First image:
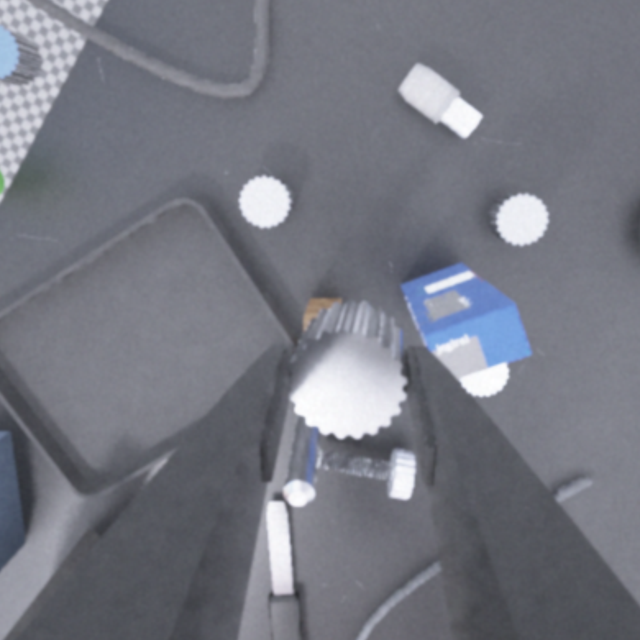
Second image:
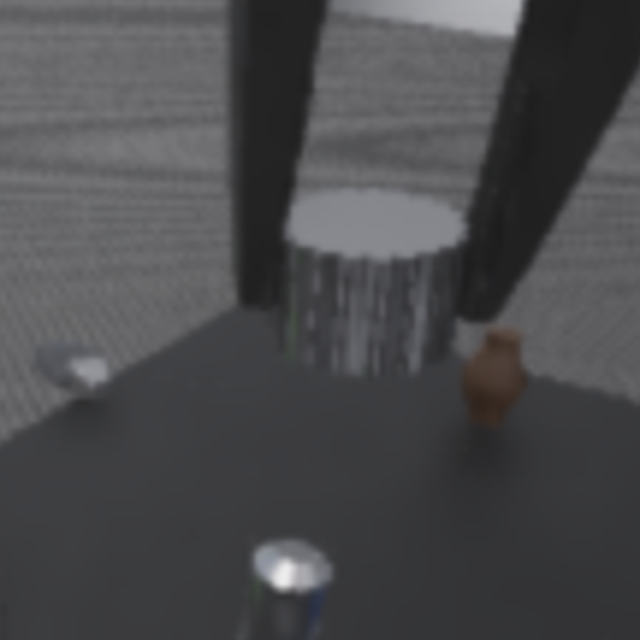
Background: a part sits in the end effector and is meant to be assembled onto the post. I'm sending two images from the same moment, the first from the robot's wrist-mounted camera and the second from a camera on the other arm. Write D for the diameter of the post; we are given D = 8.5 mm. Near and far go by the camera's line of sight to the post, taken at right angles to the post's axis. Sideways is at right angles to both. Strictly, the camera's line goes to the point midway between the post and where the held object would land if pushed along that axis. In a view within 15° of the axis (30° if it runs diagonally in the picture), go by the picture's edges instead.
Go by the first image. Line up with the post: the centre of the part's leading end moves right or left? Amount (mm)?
Left, 10.5 mm

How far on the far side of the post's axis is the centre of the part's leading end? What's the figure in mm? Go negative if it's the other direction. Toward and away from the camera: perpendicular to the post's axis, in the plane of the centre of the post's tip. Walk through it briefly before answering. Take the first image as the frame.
The first image: leading end at [353, 348], post at [298, 499]
The second image: leading end at [359, 336], post at [294, 551]
Let g be the gap along the axis, d the offset away from the first image's camera, and s the offset to the right in the first image
s ≈ 10.5 mm
In the first image it looks -32.9 mm out along the axis: 0.71 g + 0.71 d - 0.04 s = -32.9
In the second image it looks 31.4 mm out along the axis: 0.8 g - 0.6 d + 0.11 s = 31.4
Solving: g = 2.0 mm, d = -47.7 mm
So: -47.7

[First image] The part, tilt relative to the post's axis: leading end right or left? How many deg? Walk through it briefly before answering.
Leading end at [353, 348]
10 mm back along its center line: [349, 368]
If it were straight, that would be at [353, 371]
The difference has a component of 4.6 px left
At about 4.64 px/mm, that's 4.6 / 4.64 = 1.0 mm
Its rear end leans asin(1.0 / 10) = 6° that way, so its leading end points right
So: Right, 6°
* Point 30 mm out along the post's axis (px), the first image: [282, 610]
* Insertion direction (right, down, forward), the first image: [0.02, -0.31, 0.95]
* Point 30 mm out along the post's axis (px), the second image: [345, 330]
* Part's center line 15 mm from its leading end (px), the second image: [369, 237]
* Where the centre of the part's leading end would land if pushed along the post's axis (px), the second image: [356, 349]
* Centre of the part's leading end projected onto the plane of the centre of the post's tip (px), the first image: [353, 344]

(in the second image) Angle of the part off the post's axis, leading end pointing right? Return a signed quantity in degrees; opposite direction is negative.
6
